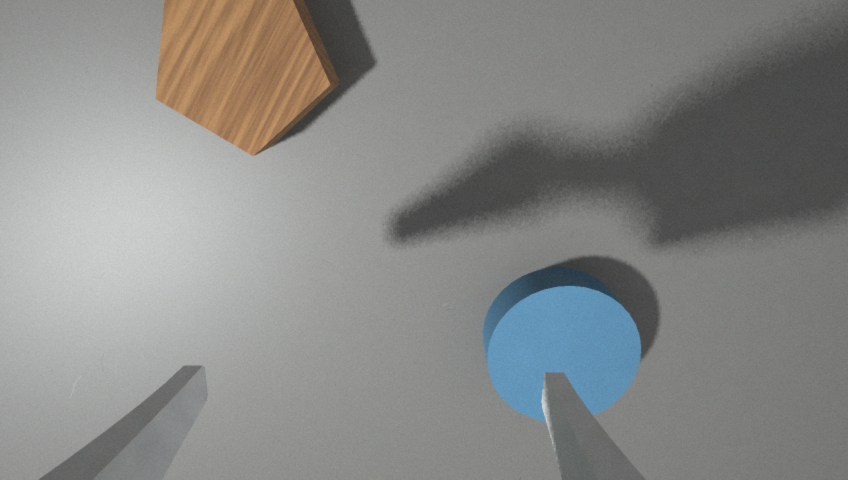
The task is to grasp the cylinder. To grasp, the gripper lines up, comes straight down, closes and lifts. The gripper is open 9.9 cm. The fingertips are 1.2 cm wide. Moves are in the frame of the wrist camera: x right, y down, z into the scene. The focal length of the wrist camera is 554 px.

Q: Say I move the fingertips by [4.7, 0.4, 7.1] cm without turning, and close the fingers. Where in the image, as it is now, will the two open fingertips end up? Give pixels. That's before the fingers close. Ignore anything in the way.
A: [382, 349] and [617, 353]

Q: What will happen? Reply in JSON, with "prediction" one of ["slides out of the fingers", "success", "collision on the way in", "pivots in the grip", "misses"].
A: {"prediction": "collision on the way in"}
